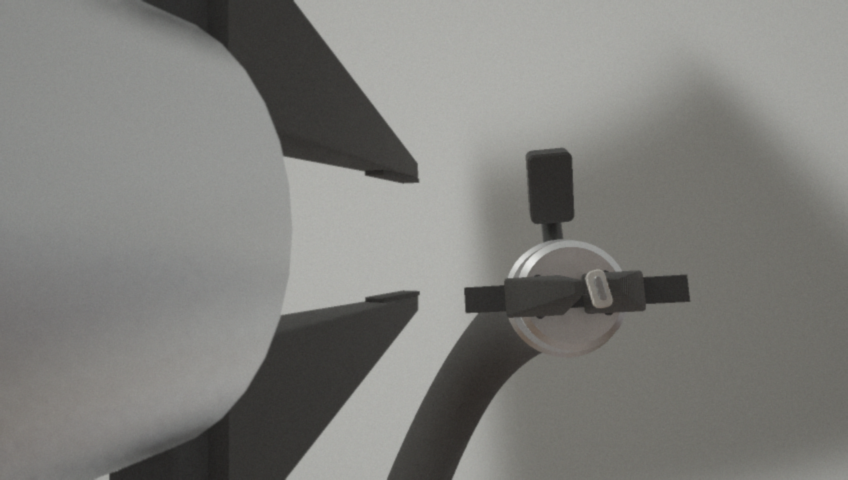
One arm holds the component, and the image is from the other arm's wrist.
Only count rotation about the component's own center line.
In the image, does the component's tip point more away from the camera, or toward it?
Toward
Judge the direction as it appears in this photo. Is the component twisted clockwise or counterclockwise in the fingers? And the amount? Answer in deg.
Counterclockwise, 11 degrees
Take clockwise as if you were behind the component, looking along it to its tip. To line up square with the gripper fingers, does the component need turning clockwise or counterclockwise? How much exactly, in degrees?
Counterclockwise, 11 degrees
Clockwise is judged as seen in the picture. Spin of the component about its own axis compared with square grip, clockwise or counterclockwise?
Counterclockwise
